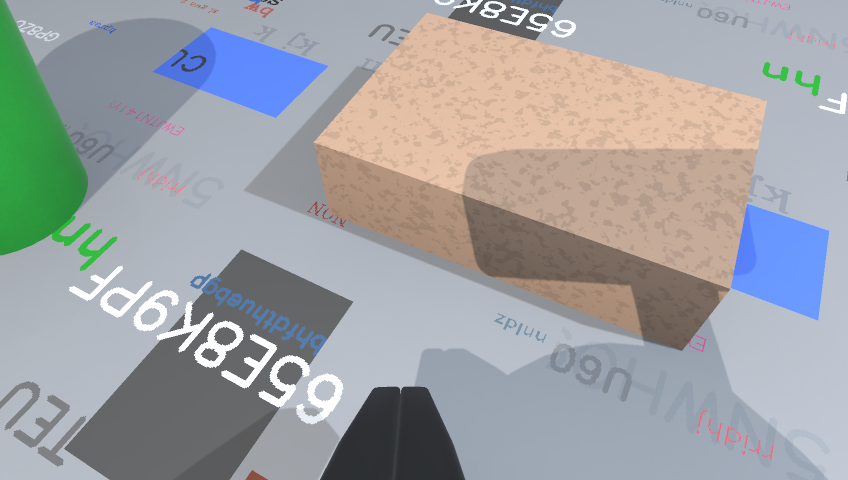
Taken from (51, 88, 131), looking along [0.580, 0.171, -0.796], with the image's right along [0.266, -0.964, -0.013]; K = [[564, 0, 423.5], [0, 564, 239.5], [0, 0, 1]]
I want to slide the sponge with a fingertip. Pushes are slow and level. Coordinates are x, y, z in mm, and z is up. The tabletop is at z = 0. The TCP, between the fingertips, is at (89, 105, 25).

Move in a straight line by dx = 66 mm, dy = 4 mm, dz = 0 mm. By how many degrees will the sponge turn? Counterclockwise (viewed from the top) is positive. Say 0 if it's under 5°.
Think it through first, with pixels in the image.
The push goes from (401, 402) to (458, 162).
In the image, it goes mostly up.
The center of mass is at (538, 160). Projected to the push's height, it's at (543, 133).
The push's line passes left of the center of mass.
Pushing up, left of the center of mass, turns it clockwise.
Answer: -11
